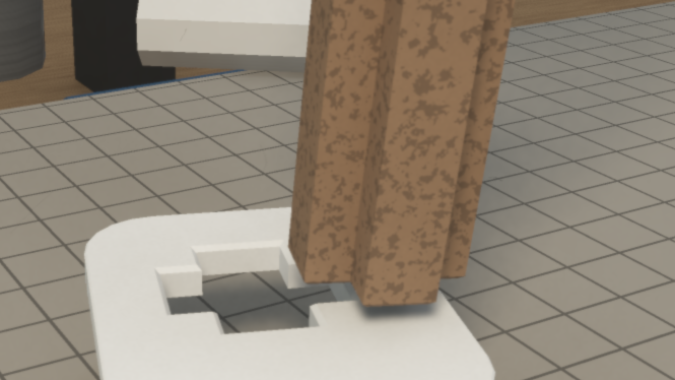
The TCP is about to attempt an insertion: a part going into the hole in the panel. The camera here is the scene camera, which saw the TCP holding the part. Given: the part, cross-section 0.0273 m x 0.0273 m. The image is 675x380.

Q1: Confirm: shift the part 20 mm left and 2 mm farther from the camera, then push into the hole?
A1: No. Swing the part's top 3° left and 2° farther from the camera, pivoting on its leading end. Then make that move, and guide it straight in.
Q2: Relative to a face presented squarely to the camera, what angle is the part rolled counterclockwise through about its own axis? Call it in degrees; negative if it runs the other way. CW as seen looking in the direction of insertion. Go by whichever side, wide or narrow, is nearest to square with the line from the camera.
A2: 20
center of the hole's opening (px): (254, 283)
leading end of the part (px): (374, 265)
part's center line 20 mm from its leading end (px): (389, 156)
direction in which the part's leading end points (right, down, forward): [-0.05, 0.87, 0.48]
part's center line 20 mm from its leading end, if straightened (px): (382, 154)
